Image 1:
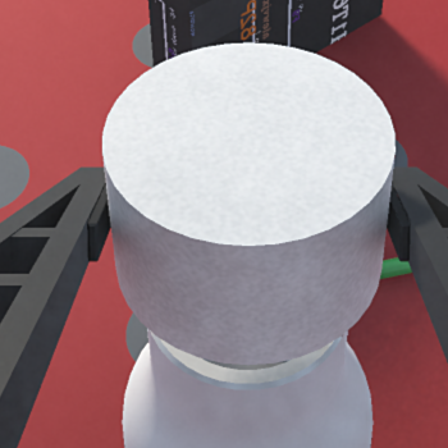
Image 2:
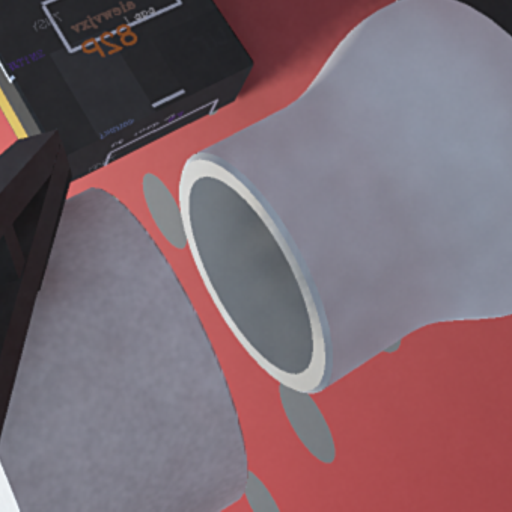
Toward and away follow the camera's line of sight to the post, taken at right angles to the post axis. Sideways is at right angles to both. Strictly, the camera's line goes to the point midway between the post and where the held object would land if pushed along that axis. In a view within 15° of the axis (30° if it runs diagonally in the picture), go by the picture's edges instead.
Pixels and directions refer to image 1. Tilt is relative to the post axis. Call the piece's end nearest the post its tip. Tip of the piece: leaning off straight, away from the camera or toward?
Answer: Toward
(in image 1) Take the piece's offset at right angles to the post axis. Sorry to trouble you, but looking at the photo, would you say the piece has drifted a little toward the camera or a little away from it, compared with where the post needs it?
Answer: toward
